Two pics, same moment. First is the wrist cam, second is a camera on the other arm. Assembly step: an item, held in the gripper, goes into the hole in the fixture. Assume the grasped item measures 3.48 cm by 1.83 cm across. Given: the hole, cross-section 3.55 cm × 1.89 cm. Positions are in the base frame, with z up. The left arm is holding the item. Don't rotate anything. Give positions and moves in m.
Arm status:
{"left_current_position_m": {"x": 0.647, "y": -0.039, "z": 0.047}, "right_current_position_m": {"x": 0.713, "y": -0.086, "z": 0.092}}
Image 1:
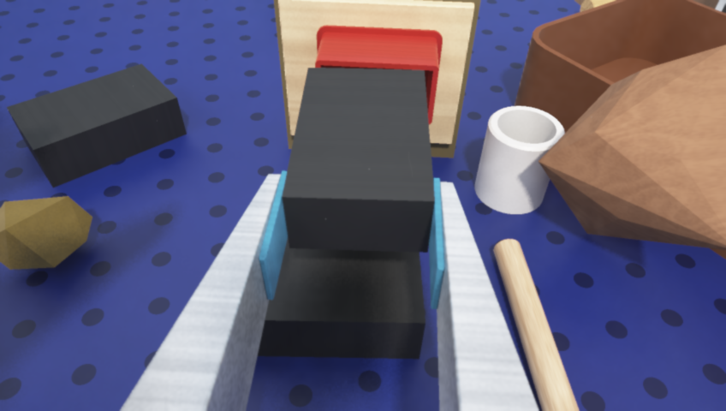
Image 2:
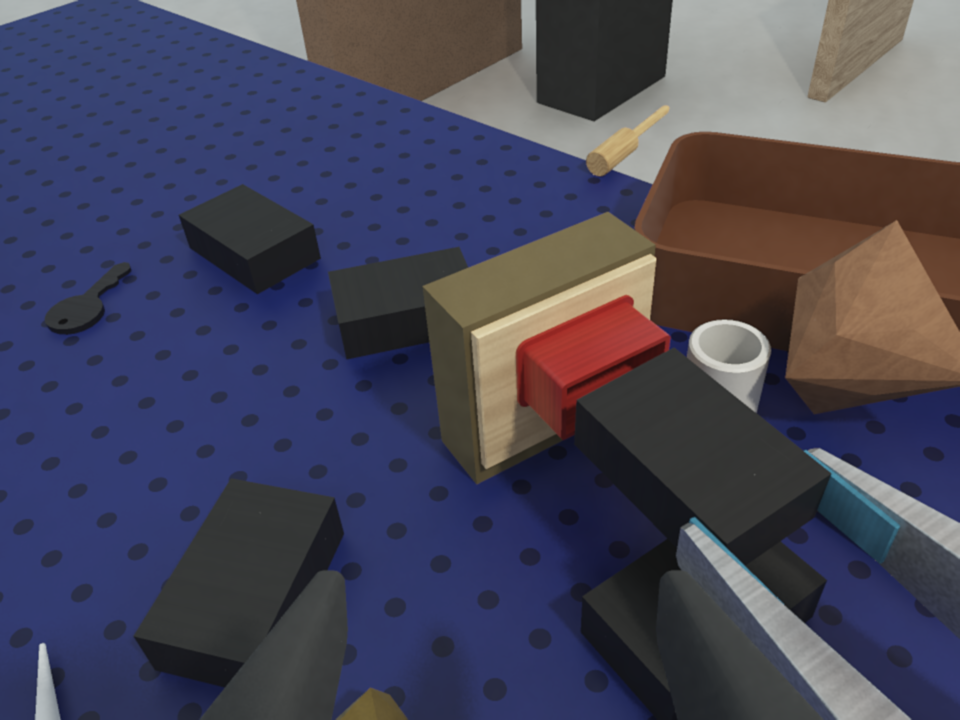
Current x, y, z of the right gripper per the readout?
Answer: {"x": 0.713, "y": -0.086, "z": 0.092}
